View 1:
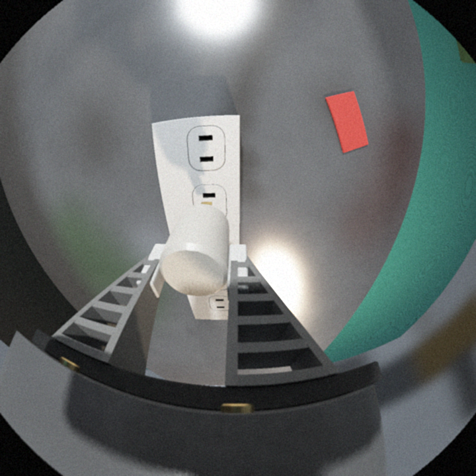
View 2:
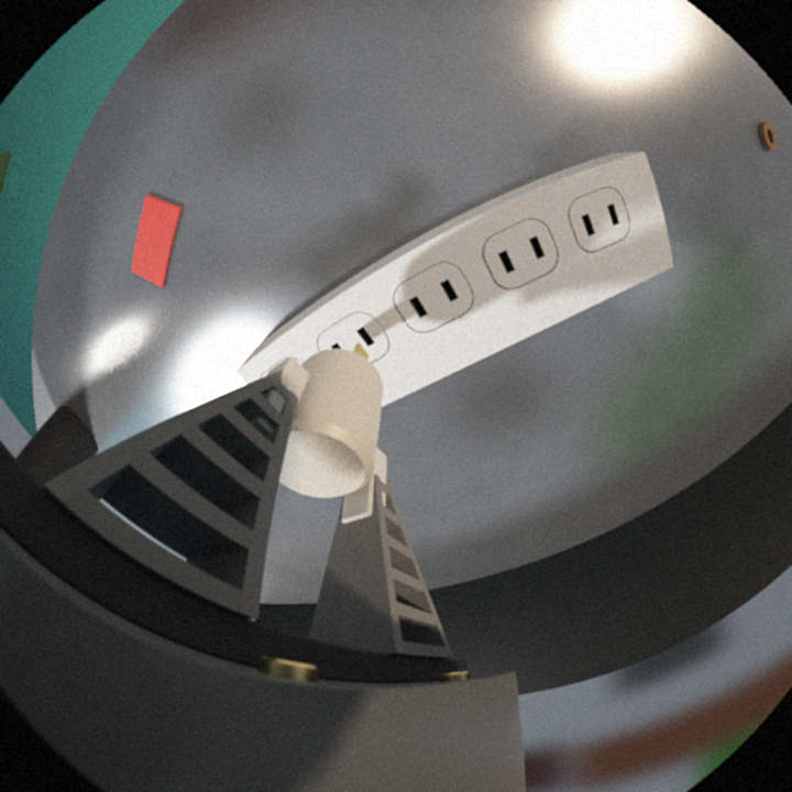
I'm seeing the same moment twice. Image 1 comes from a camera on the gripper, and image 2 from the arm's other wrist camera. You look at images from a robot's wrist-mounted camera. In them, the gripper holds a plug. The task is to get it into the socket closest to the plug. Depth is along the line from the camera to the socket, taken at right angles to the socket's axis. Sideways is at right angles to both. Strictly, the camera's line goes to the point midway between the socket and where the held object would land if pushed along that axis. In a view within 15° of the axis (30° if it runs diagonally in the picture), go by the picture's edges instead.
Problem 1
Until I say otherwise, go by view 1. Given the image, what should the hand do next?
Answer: It's lined up and straight, so slide it straight in.
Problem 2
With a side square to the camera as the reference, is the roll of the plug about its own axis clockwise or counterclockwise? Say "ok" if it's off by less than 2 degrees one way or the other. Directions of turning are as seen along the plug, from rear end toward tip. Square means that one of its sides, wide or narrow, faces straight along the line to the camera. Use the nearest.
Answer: Counterclockwise
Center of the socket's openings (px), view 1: (209, 204)
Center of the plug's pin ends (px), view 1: (207, 212)
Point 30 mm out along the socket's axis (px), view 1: (203, 229)
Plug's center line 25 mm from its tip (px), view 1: (201, 236)
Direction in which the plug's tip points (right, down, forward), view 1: [-0.02, -0.57, 0.82]
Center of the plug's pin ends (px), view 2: (348, 357)
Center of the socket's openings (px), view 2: (352, 344)
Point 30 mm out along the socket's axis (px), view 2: (337, 389)
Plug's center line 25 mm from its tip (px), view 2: (334, 399)
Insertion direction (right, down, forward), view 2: [0.04, -0.60, 0.80]
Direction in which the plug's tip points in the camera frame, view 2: [0.04, -0.60, 0.80]
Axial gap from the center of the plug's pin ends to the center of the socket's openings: 10.7 mm
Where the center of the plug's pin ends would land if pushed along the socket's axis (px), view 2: (352, 344)
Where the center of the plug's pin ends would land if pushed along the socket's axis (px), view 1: (209, 204)
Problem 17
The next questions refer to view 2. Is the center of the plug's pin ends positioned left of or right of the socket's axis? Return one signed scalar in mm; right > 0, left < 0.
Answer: +0.1
